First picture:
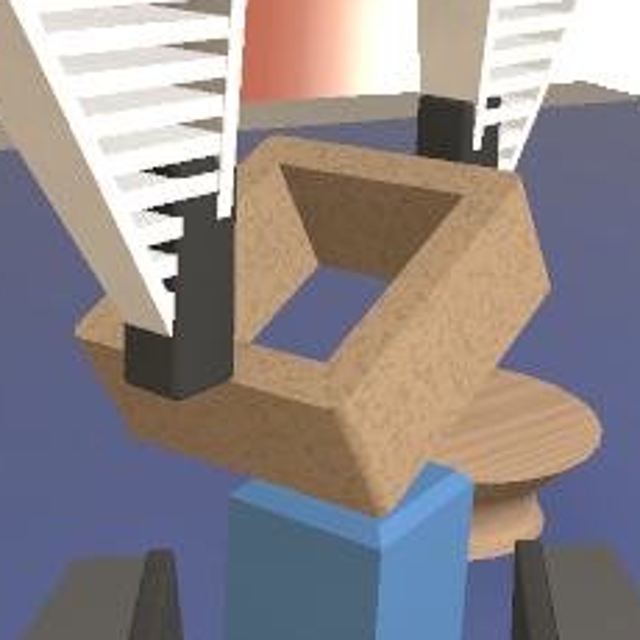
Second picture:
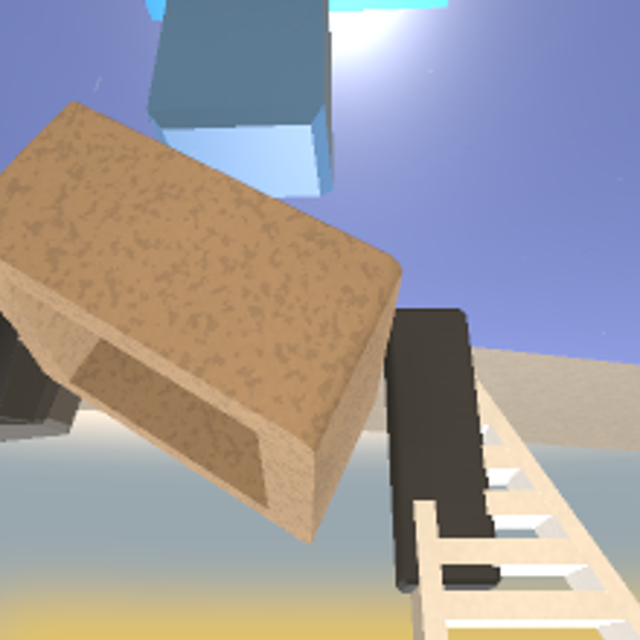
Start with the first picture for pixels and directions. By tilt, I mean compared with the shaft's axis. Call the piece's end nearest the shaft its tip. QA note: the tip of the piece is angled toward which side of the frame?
Right

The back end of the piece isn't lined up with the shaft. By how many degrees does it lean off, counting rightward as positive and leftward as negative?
-19°

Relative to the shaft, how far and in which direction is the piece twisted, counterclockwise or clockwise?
It's twisted 4° clockwise.

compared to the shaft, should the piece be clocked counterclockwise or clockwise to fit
counterclockwise

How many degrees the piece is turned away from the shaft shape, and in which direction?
4° clockwise

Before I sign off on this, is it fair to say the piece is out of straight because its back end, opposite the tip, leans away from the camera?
No

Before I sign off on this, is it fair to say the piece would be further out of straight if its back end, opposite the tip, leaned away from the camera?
No

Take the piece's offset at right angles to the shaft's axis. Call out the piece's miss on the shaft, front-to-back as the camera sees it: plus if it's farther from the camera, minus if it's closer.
+1.7 mm

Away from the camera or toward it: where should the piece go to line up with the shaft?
Toward it

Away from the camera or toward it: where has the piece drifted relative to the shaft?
Away from it

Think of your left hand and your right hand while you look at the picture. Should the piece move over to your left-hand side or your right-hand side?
It should move over to the right-hand side.

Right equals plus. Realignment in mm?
2.7 mm
